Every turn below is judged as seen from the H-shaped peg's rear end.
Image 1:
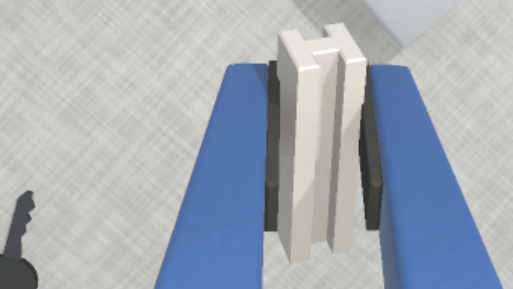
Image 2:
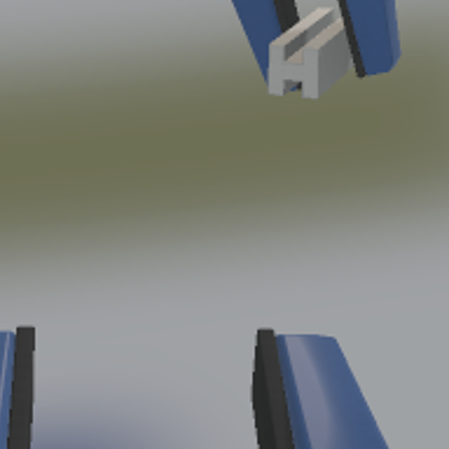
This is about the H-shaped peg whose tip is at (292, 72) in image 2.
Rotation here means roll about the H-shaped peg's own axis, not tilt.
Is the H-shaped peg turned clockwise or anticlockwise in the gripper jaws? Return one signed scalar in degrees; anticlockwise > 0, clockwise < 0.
16
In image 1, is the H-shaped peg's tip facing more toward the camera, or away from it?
away
